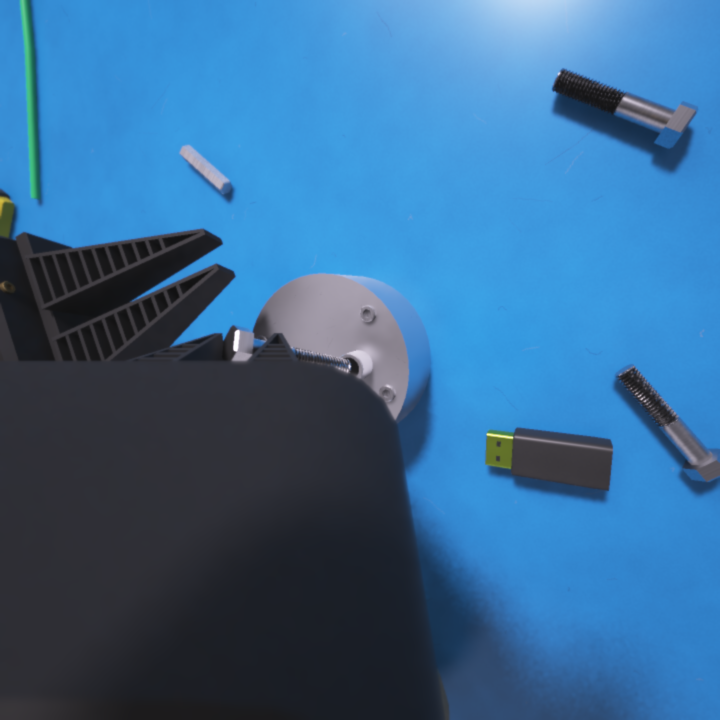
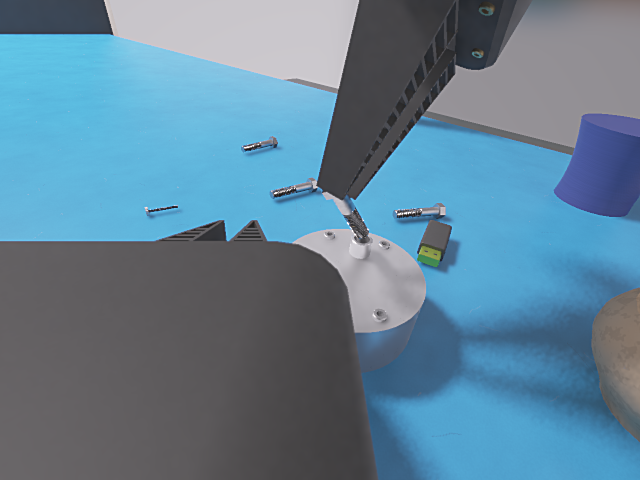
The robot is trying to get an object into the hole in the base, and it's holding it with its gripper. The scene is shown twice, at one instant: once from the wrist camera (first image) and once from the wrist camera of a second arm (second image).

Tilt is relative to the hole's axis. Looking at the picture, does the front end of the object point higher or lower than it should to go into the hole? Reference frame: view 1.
lower
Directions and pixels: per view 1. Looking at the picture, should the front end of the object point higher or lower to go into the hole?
higher
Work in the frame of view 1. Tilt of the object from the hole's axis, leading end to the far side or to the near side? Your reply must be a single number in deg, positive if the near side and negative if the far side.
+24
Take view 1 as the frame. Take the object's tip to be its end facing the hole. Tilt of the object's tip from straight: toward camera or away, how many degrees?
Toward, 24°
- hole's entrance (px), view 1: (349, 368)
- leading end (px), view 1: (345, 369)
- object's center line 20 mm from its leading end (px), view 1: (301, 359)
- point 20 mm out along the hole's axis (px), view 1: (324, 377)
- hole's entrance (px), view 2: (362, 238)
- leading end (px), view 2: (362, 233)
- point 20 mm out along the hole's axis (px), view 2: (367, 208)
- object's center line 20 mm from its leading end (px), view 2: (350, 213)
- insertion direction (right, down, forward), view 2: [-0.07, 0.80, 0.60]
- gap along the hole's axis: 3.4 mm
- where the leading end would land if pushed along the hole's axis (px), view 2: (361, 238)
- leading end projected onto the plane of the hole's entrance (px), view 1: (349, 367)
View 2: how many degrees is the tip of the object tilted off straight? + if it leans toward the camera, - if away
-27°
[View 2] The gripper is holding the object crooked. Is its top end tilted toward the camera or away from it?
toward
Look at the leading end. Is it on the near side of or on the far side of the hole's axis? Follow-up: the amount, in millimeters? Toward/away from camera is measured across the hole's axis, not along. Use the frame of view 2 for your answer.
far side, 0.2 mm
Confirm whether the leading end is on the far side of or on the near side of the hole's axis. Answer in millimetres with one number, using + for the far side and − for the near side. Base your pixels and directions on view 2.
+0.2
